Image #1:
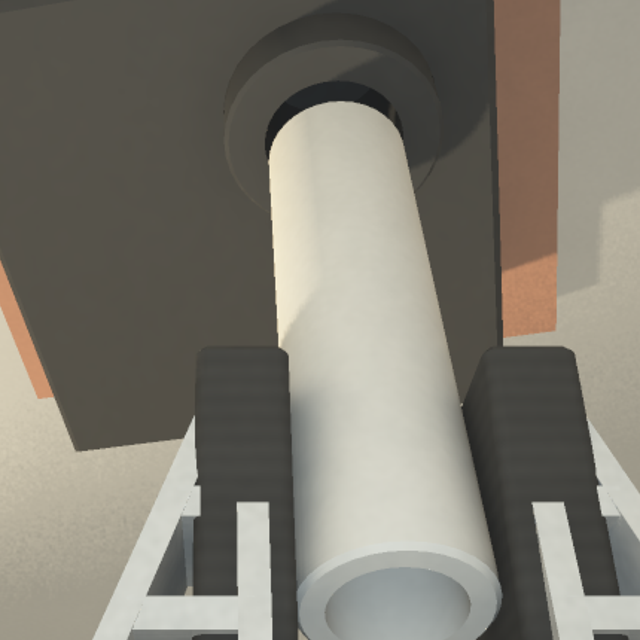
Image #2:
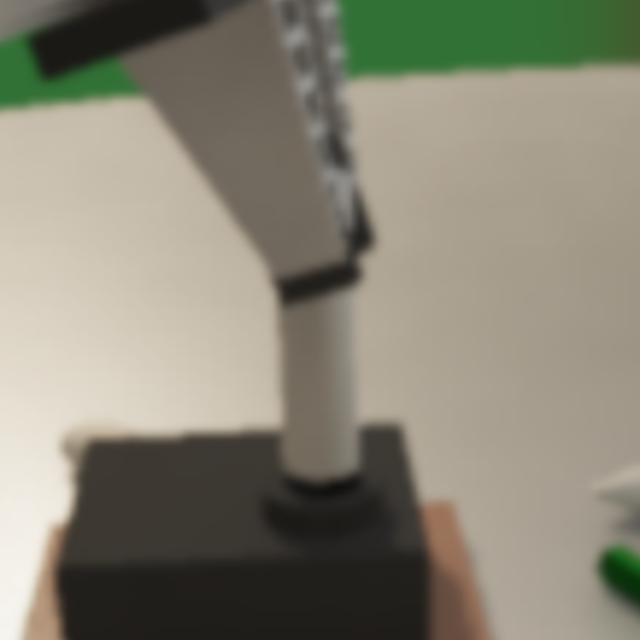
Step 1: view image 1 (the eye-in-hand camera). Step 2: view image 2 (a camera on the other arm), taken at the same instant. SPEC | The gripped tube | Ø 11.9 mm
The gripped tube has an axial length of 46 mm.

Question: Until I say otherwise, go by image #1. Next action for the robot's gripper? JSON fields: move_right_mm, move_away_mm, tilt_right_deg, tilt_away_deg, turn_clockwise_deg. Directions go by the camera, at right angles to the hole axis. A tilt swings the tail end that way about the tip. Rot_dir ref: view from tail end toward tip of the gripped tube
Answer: {"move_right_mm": 0.0, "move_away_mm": 0.0, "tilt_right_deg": 0, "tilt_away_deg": 0, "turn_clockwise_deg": 0}
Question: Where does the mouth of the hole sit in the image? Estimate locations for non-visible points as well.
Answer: (333, 142)
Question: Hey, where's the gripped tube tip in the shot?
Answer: (336, 160)
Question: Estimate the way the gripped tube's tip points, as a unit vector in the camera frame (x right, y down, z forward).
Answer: [0.00, -0.65, 0.76]
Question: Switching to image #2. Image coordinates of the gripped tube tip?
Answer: (321, 463)
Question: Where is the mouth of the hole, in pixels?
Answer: (322, 480)
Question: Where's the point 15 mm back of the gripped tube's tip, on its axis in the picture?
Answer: (318, 374)
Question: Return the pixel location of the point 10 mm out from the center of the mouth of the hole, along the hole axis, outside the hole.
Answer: (319, 422)
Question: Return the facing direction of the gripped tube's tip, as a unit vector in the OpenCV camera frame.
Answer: [0.03, 0.89, 0.45]
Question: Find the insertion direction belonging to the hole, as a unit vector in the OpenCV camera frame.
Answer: [0.03, 0.89, 0.45]
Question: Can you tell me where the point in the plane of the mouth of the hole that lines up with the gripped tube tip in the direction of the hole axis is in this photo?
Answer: (322, 480)
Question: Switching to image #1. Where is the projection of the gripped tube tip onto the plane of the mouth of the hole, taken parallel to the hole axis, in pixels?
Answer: (334, 142)
